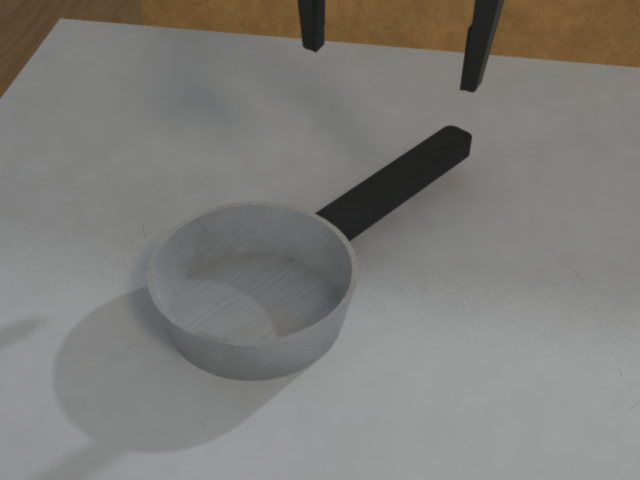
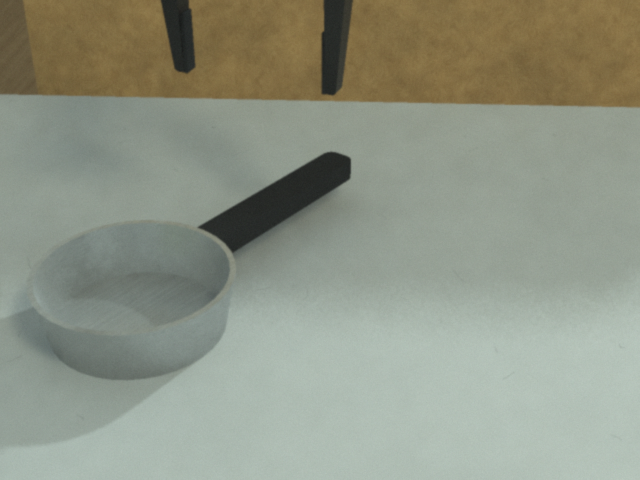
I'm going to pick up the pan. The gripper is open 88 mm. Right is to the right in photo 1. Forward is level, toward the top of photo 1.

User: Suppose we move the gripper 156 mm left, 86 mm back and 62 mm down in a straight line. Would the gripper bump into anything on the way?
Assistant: No
